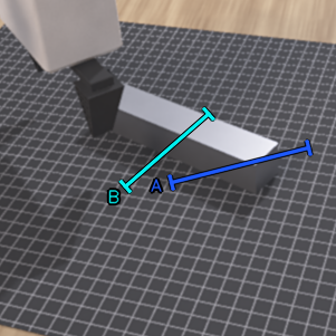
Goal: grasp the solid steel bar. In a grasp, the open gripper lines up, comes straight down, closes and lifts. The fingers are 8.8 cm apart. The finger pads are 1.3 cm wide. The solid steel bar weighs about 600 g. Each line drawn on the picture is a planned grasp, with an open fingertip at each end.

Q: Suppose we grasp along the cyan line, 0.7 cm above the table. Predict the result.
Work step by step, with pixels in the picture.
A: Open fingertips: [125, 186] and [208, 113]
Way in: clear.
The fingers overlap it by 1.6 cm from their tips.
Width at the pads: 2.4 cm
Once gripped, the pads press on it head-on.
Weight: about 600 g
Center of mass: [180, 133], 0.1 cm horizontally from the middle of where it's gripped
The pads can hold that.
Answer: It's held firmly, and lifts cleanly.
